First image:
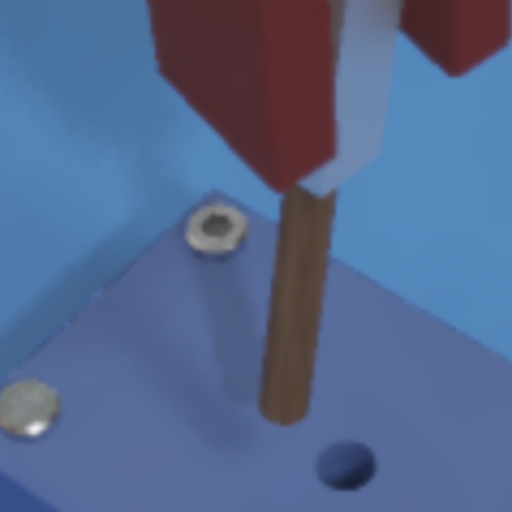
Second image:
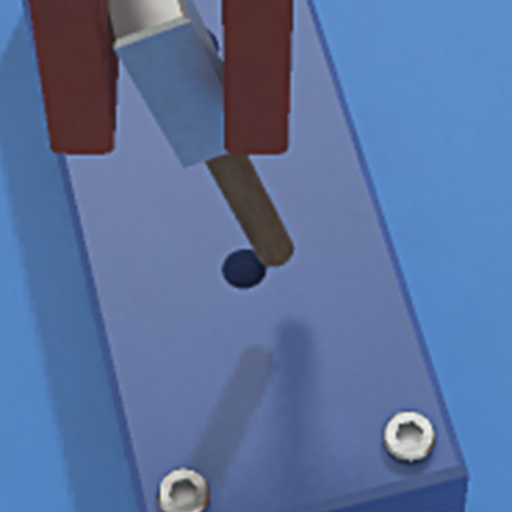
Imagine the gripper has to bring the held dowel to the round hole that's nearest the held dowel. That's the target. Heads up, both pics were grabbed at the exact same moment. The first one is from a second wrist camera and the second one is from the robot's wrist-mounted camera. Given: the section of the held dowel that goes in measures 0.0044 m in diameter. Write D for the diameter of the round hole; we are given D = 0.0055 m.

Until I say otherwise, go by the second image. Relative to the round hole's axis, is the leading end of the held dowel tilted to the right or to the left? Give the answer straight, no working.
Right
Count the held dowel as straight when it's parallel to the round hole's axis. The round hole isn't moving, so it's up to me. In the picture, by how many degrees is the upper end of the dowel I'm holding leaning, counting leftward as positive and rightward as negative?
11°
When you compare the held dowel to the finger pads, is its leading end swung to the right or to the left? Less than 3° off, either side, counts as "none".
Right
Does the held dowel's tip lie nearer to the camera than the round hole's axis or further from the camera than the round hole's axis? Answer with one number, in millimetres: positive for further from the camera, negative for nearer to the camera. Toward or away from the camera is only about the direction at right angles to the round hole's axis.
-3
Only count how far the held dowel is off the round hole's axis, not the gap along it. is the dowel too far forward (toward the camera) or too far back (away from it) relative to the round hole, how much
too far forward, 3 mm
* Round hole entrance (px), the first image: (346, 465)
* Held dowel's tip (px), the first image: (283, 406)
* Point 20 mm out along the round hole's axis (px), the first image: (337, 327)
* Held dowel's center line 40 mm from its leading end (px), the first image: (328, 35)
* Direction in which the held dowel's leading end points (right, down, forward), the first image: [-0.12, 0.74, 0.66]
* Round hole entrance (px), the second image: (244, 269)
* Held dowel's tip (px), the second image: (275, 250)
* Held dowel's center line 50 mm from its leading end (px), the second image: (146, 10)
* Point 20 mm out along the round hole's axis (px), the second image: (232, 186)
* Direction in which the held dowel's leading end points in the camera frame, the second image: [0.25, 0.45, 0.86]
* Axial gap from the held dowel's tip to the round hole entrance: 10 mm
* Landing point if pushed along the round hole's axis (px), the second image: (279, 288)
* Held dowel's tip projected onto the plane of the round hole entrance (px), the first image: (290, 471)
